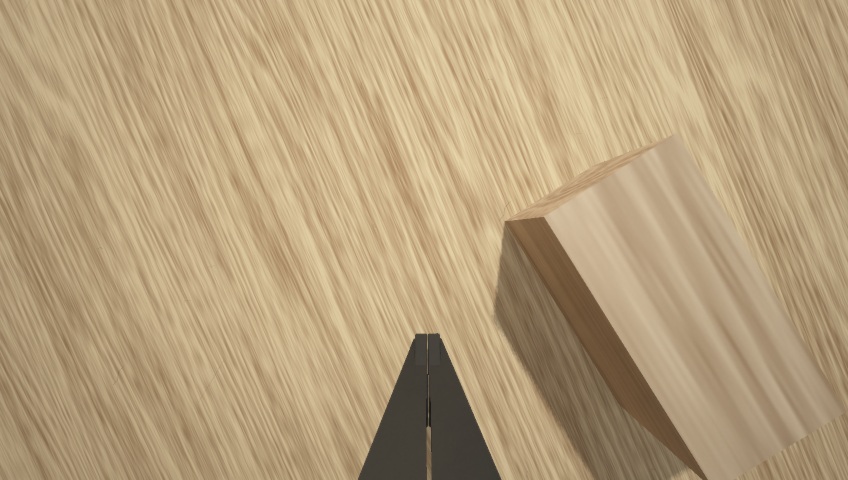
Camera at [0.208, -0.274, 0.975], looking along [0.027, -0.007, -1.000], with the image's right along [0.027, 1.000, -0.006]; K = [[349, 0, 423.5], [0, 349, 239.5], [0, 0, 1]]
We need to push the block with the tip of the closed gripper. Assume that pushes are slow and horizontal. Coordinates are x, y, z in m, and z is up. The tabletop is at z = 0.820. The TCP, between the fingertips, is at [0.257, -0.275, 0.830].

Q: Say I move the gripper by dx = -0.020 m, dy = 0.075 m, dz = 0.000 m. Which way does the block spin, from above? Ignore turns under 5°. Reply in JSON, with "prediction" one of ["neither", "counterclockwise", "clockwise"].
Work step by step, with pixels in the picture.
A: The push goes from [427, 347] to [607, 294].
In the picture, it goes mostly right.
The center of mass is at [642, 297]. Projected to the push's height, it's at [618, 290].
The push's line passes through the center of mass.
Pushing right, through the center of mass, slides it with almost no turn.
Answer: {"prediction": "neither"}
